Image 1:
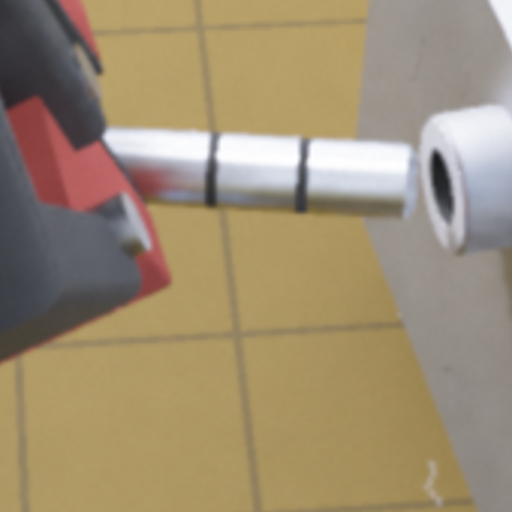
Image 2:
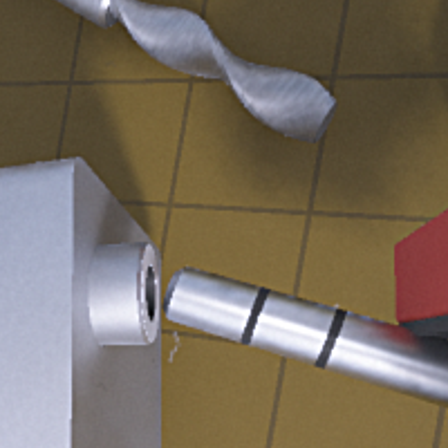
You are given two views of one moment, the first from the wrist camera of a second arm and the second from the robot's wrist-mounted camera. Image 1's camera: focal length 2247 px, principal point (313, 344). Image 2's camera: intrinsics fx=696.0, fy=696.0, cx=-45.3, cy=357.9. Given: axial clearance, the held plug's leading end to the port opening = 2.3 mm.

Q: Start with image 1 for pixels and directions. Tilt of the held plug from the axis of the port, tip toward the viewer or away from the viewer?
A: toward
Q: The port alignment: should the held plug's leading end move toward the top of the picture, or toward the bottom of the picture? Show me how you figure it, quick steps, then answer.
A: Tip at (417, 182), port at (442, 186)
Gap along the axis ≈ 2.3 mm
Pushed straight in, it lands at (443, 177)
Its miss has a component of 8.6 px toward the top of the picture
Scale that way ≈ 11.91 px/mm
Offset = 8.6 / 11.91 = 0.7 mm
Answer: down
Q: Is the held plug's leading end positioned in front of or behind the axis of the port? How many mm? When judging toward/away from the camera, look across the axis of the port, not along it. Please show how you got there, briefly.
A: Image 1: tip at (417, 182), port at (442, 186)
Image 2: tip at (169, 290), port at (150, 293)
Let g be the gap along the axis, d the offset away from image 1's camera, and s the offset downward in image 1
s ≈ -0.7 mm
In image 1 it looks 2.0 mm out along the axis: 0.96 g + 0.27 d = 2.0
In image 2 it looks -0.2 mm across the axis (down is positive): 0.75 d - 0.66 s = -0.2
Solving: g = 2.3 mm, d = -0.9 mm
Answer: in front, 0.9 mm
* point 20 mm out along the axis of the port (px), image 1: (212, 229)
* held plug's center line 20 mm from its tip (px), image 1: (179, 168)
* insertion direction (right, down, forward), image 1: [0.96, -0.19, 0.21]
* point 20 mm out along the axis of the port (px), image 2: (347, 283)
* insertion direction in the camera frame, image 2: [-0.90, 0.01, 0.44]
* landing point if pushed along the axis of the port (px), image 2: (148, 291)
